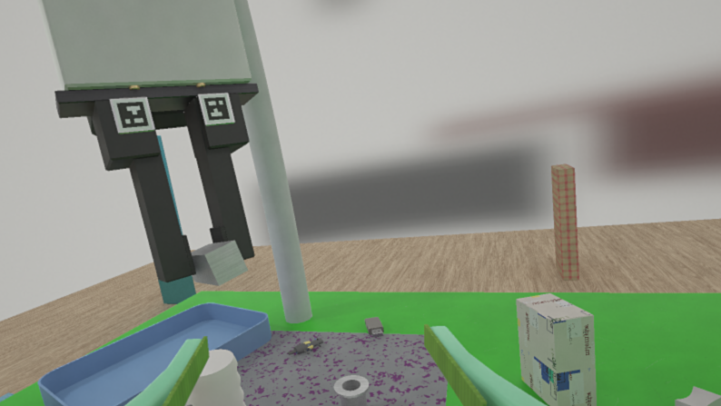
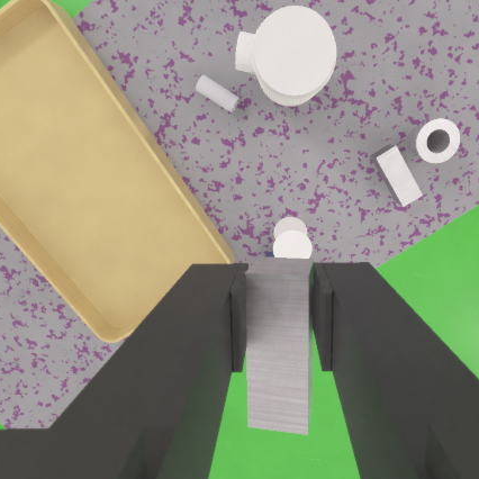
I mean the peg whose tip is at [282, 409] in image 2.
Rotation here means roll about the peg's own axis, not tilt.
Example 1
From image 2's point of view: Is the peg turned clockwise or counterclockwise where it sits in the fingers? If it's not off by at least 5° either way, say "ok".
clockwise
